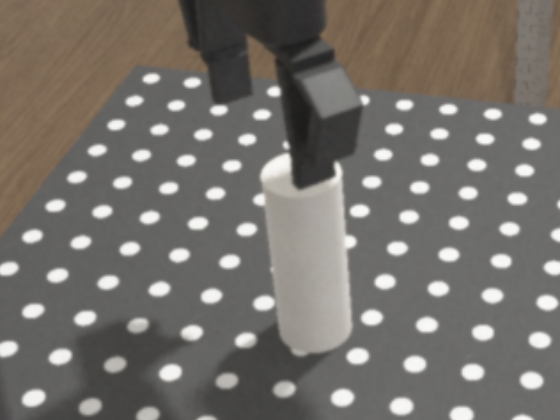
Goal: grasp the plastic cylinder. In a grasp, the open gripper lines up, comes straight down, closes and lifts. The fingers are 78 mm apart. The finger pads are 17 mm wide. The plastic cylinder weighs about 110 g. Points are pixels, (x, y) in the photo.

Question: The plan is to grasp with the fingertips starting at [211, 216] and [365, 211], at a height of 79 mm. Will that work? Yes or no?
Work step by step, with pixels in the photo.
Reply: Way in: clear.
The fingers overlap it by 25 mm from their tips.
Width at the pads: 41 mm
Once gripped, the pads press on it head-on.
Weight: about 110 g
Center of mass: [308, 254], 0 mm horizontally from the middle of where it's gripped
The pads can hold that.
Answer: Yes
